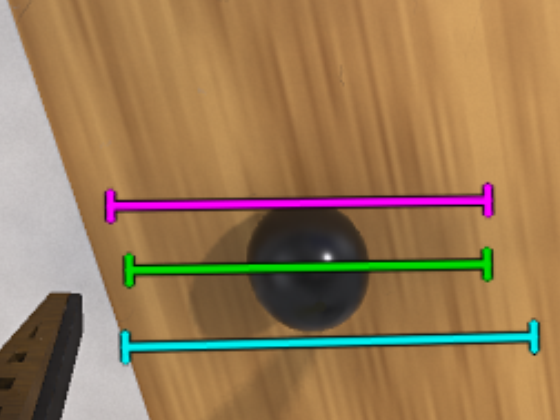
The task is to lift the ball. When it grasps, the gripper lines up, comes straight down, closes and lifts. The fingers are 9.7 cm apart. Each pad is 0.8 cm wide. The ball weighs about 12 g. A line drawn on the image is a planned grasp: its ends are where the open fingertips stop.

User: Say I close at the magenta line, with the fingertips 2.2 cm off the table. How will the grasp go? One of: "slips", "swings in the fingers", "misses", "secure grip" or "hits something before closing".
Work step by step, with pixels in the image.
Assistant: Open fingertips: [110, 206] and [487, 200]
Way in: clear.
Between the pads: nothing. They close 0.2 cm to the side of it.
Answer: misses
